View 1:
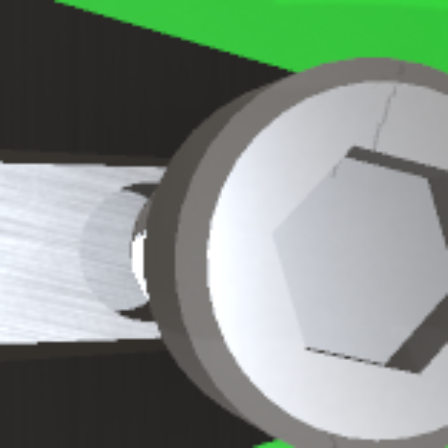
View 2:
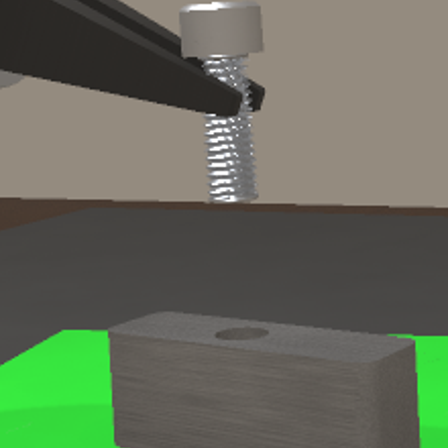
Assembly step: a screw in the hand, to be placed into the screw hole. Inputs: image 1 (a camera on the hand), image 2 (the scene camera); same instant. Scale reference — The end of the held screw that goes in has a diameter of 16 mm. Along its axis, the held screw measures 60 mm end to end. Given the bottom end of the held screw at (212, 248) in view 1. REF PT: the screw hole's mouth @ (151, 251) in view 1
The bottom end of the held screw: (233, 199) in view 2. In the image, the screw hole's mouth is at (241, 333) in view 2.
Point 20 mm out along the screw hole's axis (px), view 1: (180, 253)
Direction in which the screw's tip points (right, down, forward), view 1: [-0.35, -0.01, 0.94]
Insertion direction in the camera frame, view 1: [-0.37, 0.00, 0.93]
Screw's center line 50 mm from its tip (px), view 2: (221, 35)
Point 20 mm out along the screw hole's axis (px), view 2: (238, 268)
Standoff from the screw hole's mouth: 41 mm
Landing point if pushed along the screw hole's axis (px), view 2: (240, 333)
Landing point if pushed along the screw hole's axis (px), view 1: (146, 246)

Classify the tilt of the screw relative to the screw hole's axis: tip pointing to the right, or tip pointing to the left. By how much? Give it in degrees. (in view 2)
Right, 1.1 degrees

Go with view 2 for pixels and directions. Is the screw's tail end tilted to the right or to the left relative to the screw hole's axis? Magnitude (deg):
Left, 1.1 degrees

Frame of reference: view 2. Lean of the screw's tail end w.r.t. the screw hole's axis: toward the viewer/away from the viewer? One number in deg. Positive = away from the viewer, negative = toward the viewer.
-0.1
